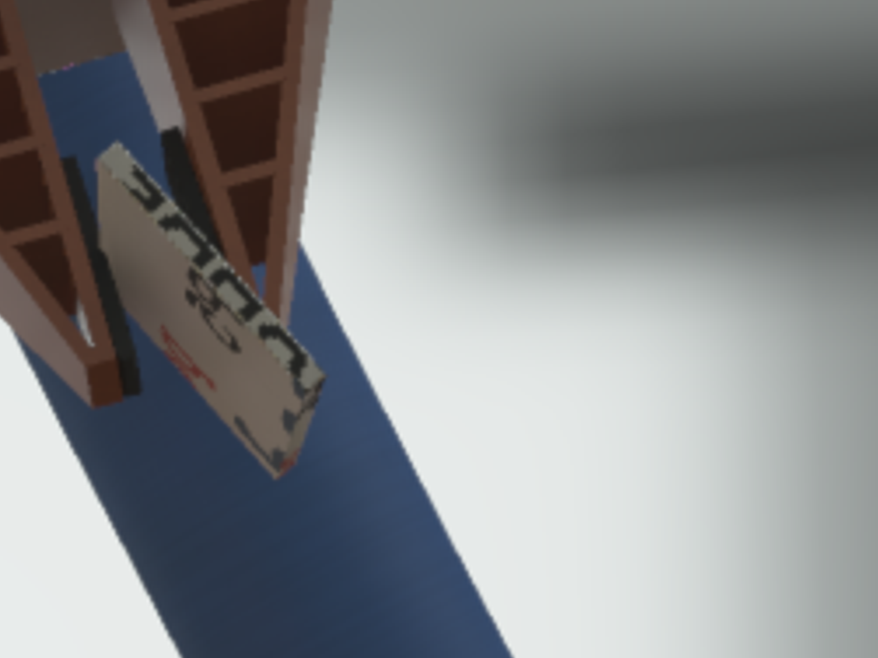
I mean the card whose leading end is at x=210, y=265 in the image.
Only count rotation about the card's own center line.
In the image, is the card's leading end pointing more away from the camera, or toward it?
Toward
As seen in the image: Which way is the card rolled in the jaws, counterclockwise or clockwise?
Counterclockwise
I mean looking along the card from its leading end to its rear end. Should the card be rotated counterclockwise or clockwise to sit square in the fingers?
Clockwise
